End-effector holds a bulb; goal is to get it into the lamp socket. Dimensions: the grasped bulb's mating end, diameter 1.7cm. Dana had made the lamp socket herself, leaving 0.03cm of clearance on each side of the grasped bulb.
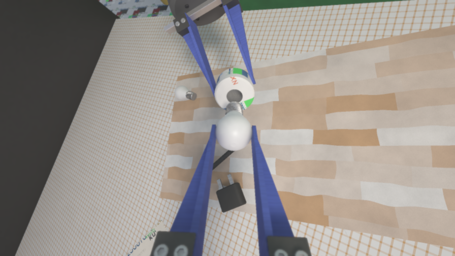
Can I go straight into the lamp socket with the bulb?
Yes. It's lined up and straight, so push it straight in.
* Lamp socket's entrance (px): (234, 96)
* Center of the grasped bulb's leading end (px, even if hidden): (234, 108)
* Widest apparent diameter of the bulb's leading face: 16 px
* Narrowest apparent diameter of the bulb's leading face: 13 px
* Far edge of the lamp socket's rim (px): (234, 103)
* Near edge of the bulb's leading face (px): (234, 101)
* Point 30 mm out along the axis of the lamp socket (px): (234, 112)
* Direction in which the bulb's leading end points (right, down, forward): [0.04, -0.62, 0.78]
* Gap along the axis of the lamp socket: 23 mm
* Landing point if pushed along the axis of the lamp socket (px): (234, 96)
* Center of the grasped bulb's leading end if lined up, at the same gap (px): (234, 108)
